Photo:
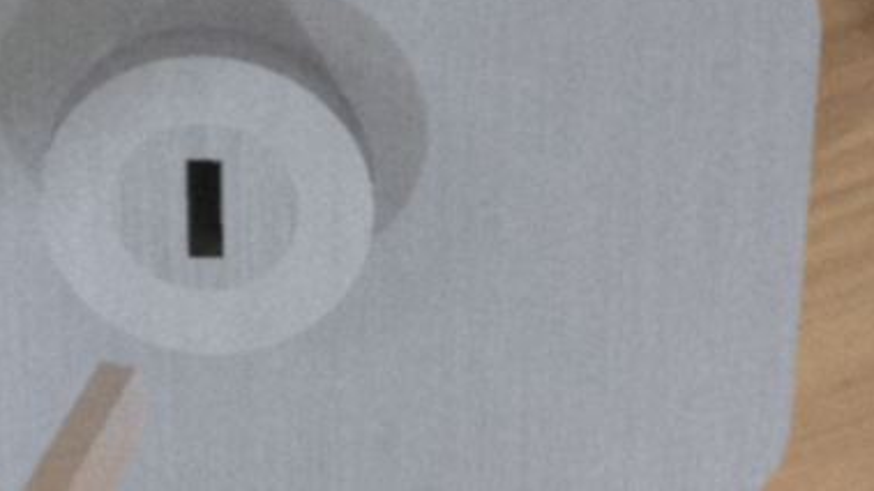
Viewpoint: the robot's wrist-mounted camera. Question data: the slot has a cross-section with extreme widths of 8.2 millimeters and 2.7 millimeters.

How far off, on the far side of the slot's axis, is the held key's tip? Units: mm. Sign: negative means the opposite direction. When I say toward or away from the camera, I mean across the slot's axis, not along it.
1.0

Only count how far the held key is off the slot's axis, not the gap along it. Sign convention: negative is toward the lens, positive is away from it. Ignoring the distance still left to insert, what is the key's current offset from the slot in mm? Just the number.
1.0

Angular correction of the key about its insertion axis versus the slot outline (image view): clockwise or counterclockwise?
counterclockwise

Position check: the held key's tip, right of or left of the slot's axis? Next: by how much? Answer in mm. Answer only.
3.5 mm left

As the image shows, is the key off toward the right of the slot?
No

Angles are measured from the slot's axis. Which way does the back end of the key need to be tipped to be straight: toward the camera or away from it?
The back end needs to be tipped away from the camera.

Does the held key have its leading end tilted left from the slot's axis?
No

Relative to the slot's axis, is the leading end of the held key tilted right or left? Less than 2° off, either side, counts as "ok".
Right
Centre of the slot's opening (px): (204, 208)
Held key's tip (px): (129, 397)
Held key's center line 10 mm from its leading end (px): (84, 477)
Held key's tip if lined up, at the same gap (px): (186, 392)
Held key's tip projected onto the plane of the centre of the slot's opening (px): (155, 213)
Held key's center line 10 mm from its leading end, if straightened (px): (116, 489)
